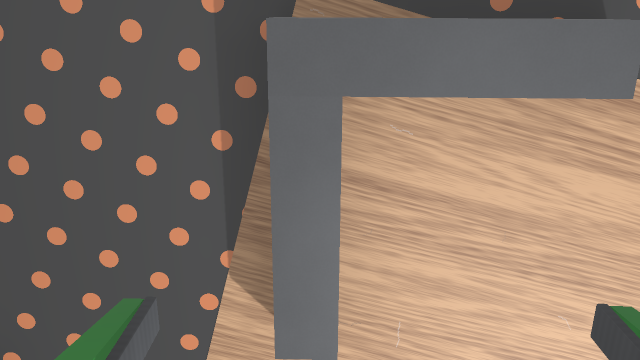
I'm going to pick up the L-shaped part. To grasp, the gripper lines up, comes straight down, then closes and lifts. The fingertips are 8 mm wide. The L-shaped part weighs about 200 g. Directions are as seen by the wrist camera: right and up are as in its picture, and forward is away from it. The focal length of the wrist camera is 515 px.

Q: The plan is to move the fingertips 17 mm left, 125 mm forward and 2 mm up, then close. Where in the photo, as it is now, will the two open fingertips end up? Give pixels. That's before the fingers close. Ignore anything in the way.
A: (207, 237) and (410, 240)

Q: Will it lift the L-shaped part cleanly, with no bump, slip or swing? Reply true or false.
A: true

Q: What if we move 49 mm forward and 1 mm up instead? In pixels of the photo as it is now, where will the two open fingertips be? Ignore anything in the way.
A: (207, 268) and (508, 273)

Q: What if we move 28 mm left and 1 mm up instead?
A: (29, 309) and (461, 316)

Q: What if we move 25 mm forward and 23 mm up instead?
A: (188, 202) and (542, 206)

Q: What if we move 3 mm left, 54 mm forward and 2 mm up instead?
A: (201, 264) and (491, 268)

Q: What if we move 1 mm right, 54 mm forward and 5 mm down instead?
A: (213, 285) and (505, 289)

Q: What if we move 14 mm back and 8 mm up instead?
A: (136, 288) and (630, 295)
